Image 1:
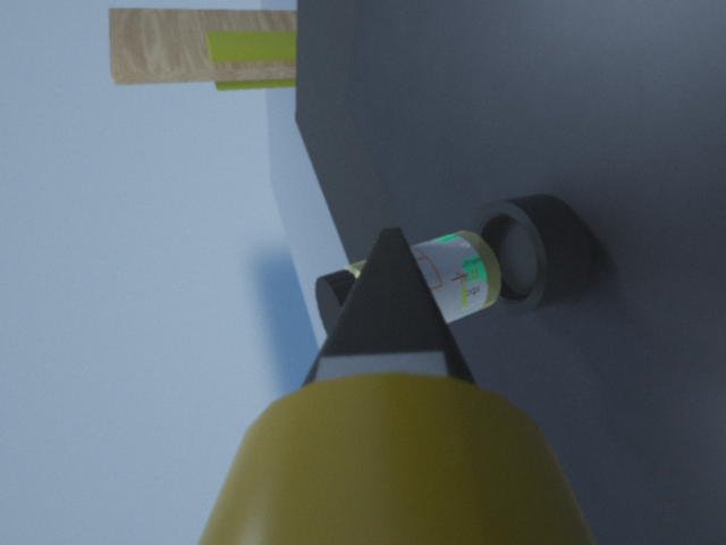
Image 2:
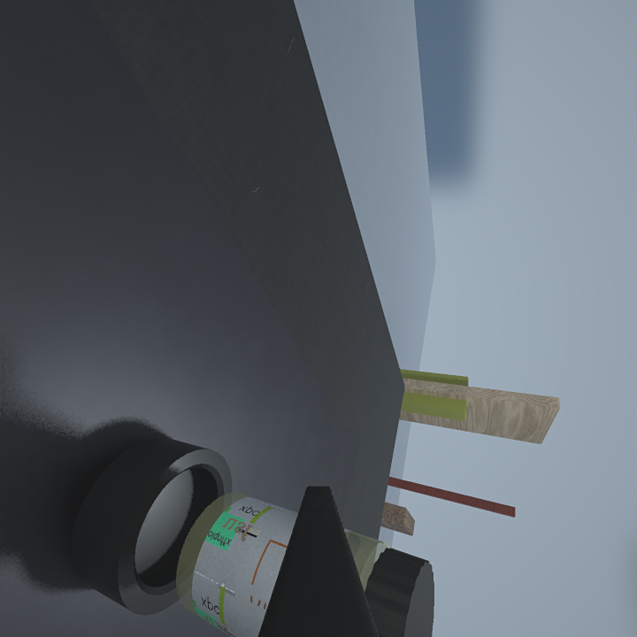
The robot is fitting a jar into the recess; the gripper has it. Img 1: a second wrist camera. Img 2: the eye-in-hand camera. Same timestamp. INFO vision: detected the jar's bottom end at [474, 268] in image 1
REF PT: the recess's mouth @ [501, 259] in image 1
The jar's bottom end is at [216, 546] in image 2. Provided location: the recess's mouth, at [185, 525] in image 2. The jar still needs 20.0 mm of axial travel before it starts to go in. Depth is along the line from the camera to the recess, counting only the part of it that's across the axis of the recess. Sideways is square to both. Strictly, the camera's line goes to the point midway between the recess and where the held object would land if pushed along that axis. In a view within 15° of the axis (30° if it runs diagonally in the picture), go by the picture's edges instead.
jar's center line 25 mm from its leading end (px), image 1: [433, 282]
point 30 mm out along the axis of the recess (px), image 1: [453, 269]
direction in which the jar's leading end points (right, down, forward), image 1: [0.89, -0.28, 0.37]
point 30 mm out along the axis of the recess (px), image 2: [243, 548]
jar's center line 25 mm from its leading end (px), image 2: [266, 569]
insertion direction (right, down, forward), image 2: [-0.91, -0.06, 0.42]
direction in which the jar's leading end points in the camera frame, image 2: [-0.86, 0.00, 0.51]
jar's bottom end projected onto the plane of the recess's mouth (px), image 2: [178, 530]
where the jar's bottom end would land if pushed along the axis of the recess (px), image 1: [506, 261]

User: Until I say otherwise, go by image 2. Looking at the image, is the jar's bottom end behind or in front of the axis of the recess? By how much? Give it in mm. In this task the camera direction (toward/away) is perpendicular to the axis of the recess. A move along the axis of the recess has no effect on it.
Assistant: 2.9 mm in front

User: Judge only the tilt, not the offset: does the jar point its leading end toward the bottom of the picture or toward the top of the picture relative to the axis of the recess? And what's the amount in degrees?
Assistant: 1° up

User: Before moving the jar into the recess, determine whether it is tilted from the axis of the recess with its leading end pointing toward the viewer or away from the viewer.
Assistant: away

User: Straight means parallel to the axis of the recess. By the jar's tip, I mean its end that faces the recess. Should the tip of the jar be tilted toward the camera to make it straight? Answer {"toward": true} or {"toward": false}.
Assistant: {"toward": true}

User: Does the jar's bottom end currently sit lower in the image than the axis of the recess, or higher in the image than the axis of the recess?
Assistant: lower

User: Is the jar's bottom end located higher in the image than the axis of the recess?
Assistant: no

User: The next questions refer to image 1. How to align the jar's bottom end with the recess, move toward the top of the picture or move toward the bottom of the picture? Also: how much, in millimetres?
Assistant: 1.6 mm up

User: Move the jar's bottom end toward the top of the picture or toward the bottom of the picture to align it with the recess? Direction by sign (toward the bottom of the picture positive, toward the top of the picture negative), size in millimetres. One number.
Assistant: -1.6
